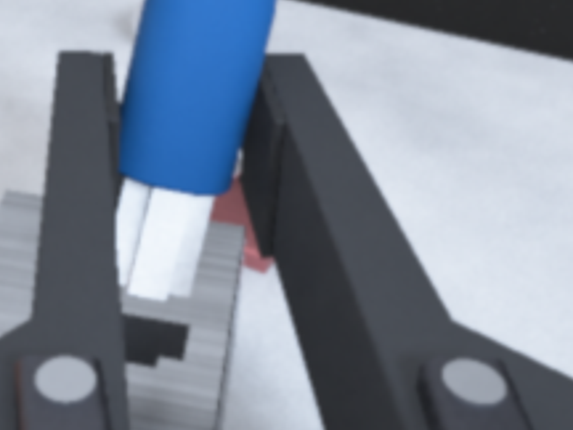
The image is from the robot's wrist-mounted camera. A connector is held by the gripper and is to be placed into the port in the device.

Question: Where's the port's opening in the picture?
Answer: (143, 334)
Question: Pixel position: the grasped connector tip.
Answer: (142, 278)
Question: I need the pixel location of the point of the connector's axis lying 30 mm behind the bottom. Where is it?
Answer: (194, 63)
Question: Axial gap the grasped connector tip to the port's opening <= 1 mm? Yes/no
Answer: no
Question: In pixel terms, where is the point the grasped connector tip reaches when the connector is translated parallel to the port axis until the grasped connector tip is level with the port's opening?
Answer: (138, 349)
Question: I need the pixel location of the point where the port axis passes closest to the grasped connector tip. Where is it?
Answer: (146, 264)
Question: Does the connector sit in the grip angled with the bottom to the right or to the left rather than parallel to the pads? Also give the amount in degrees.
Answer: left, 12°
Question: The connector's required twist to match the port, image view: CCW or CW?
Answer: CW
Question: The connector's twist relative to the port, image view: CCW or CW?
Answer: CCW
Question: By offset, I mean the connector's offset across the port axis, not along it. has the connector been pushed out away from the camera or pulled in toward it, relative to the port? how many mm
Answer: pulled in toward the camera, 3 mm
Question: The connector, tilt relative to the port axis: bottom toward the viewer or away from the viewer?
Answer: toward
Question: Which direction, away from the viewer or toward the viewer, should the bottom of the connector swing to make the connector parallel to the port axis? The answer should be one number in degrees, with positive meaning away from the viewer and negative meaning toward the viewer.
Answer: 13
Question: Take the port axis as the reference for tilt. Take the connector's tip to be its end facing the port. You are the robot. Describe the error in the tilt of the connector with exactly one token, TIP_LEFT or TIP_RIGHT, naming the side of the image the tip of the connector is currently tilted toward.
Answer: TIP_LEFT
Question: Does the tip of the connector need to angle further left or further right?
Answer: Further right
